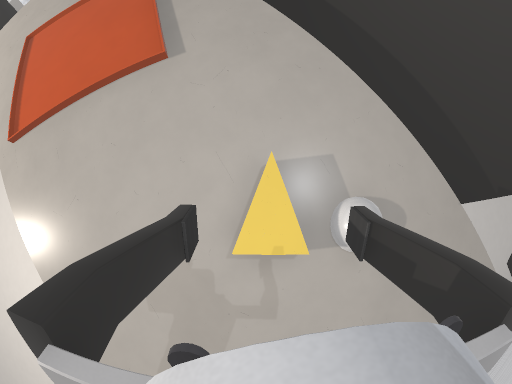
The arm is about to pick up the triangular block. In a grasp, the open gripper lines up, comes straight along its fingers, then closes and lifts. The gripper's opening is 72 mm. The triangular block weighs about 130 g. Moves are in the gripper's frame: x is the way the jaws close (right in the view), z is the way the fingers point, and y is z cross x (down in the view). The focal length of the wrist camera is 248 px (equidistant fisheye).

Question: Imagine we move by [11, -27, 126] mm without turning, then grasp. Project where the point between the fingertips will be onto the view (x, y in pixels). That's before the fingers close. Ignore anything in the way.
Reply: [275, 142]

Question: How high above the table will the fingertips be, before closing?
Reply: 51 mm

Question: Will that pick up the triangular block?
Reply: No.

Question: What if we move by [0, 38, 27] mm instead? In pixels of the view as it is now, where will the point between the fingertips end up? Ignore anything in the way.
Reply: [268, 262]

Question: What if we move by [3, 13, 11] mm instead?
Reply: [276, 237]

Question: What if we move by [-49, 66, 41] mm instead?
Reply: [199, 282]
